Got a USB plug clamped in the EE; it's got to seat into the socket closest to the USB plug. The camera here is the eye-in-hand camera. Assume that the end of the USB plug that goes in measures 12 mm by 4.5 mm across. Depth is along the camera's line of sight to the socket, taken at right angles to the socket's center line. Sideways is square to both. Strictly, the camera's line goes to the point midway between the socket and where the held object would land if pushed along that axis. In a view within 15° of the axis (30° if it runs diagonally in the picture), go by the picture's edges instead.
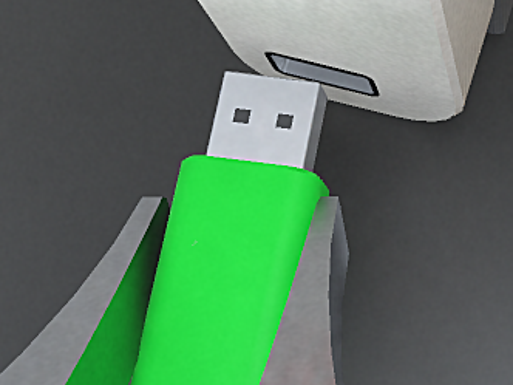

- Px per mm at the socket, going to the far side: 2.6
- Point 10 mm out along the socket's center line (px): [298, 146]
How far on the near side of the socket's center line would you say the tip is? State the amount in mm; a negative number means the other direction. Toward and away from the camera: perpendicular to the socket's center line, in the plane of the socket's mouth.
0
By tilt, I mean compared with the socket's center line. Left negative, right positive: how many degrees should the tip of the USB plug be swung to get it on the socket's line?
7°
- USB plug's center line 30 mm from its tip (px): [227, 317]
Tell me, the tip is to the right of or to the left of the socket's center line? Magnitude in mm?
Left, 5 mm
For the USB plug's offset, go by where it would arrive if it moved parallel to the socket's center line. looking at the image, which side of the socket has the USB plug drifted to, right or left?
left
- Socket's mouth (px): [323, 74]
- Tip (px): [277, 83]
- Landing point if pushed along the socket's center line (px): [285, 59]
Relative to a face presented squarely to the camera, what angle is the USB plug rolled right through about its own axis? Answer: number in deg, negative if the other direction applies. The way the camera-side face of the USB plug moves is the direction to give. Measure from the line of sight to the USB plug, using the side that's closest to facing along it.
-19
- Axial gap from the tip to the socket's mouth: 3 mm
